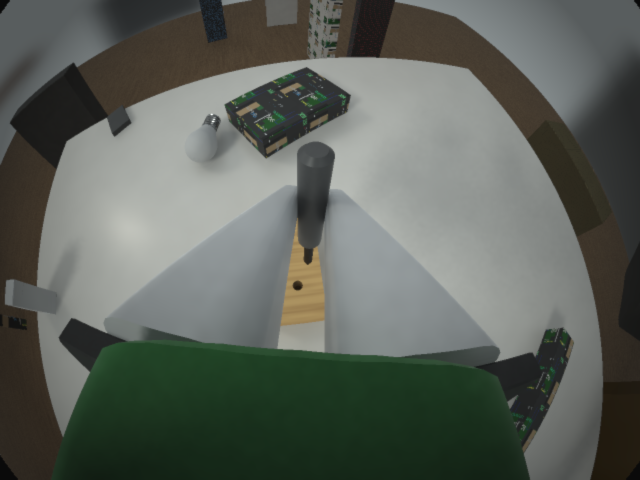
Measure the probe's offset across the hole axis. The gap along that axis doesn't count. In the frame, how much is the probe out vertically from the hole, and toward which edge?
11.4 mm, toward the top edge
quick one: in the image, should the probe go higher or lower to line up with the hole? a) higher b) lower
b
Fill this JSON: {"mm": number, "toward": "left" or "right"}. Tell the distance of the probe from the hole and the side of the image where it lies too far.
{"mm": 6.0, "toward": "right"}
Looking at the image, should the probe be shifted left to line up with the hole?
Yes
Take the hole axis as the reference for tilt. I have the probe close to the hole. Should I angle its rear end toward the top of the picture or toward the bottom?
Bottom
